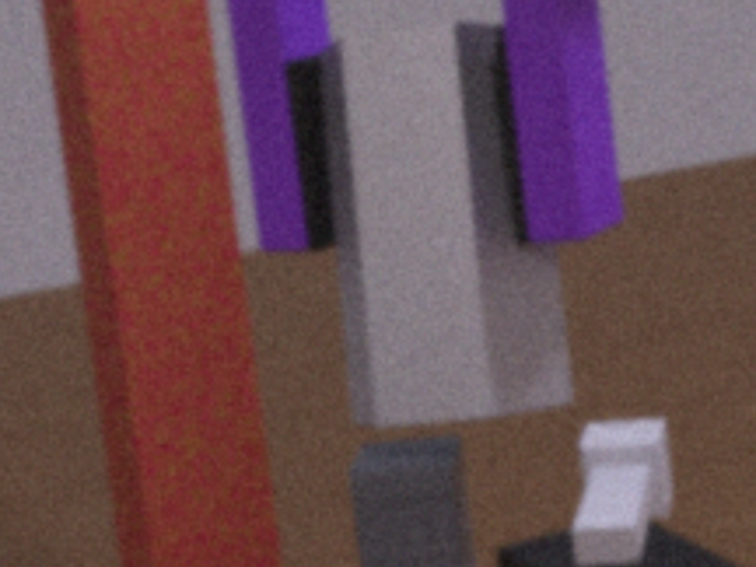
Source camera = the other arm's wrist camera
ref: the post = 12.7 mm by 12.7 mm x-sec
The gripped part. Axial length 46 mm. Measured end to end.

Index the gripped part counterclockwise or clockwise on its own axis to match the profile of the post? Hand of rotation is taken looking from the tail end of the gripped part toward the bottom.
Counterclockwise

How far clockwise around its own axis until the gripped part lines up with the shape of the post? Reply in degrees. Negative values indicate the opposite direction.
-8.0

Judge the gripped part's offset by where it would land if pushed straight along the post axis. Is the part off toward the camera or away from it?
toward

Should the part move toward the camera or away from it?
away

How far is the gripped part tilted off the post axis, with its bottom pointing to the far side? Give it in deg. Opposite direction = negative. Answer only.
-12.1

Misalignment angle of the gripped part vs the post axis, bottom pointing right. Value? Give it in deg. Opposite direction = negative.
-1.4
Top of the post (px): (405, 454)
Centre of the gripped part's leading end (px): (461, 415)
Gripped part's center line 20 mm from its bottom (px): (445, 249)
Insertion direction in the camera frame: [0.11, 0.99, 0.13]
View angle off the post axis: 73.4°
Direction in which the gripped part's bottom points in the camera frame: [0.10, 0.99, -0.09]
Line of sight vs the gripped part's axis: 86.4°
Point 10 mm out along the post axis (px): (396, 376)
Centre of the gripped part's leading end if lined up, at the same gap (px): (400, 408)
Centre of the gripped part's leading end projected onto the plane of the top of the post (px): (467, 462)
